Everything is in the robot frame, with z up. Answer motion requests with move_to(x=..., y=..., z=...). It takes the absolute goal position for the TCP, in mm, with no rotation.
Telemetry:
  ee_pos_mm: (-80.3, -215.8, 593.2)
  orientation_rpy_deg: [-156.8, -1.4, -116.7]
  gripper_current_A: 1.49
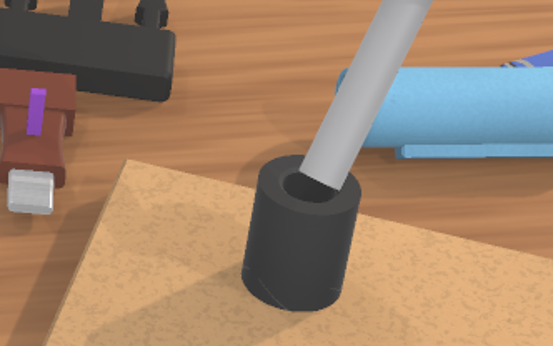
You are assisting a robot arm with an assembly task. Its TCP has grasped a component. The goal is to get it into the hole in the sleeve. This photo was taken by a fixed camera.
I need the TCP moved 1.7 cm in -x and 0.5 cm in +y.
move_to(x=-97.3, y=-210.8, z=593.2)
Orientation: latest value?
[-156.8, -1.4, -116.7]
